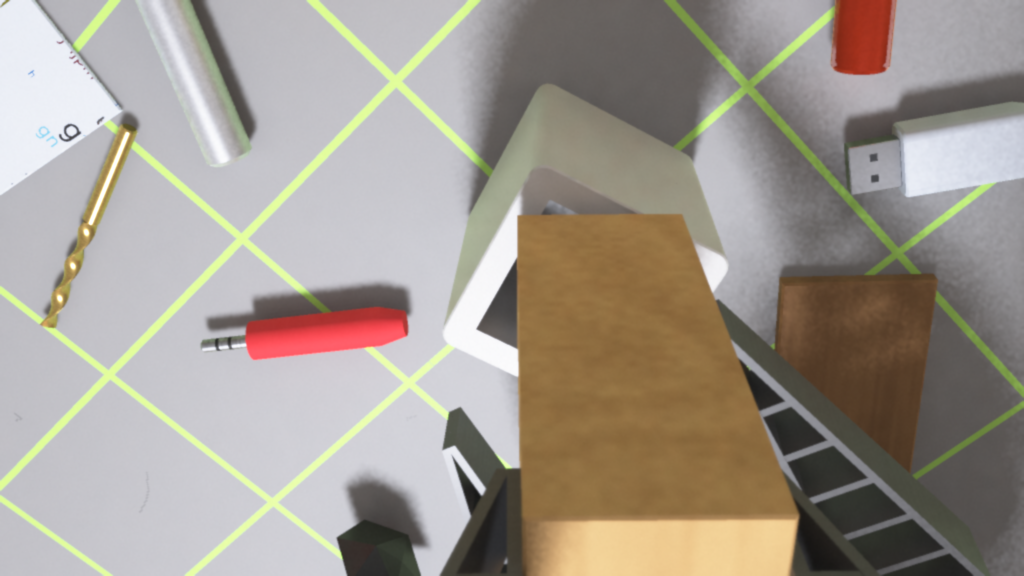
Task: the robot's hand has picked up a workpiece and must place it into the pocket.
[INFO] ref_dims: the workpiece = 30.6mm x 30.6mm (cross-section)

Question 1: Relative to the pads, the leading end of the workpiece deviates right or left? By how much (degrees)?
0.0 deg

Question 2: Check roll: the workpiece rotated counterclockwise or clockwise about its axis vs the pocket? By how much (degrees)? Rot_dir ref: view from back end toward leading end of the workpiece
counterclockwise, 27.7 deg

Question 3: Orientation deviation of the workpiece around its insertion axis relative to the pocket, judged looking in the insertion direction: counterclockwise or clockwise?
counterclockwise

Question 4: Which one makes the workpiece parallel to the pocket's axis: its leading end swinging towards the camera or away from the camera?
away

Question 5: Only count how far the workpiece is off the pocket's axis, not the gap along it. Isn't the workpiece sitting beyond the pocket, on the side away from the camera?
No

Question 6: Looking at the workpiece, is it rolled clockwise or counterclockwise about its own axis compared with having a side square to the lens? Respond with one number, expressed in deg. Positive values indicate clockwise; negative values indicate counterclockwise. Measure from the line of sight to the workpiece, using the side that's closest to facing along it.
+10.3
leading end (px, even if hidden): [596, 287]
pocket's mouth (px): [582, 301]
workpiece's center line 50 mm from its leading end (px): [622, 437]
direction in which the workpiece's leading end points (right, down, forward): [0.00, -0.45, 0.89]
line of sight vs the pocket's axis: 26.1 deg
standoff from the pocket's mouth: 2.7 mm
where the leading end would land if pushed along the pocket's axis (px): [596, 281]
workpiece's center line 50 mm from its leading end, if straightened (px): [606, 430]
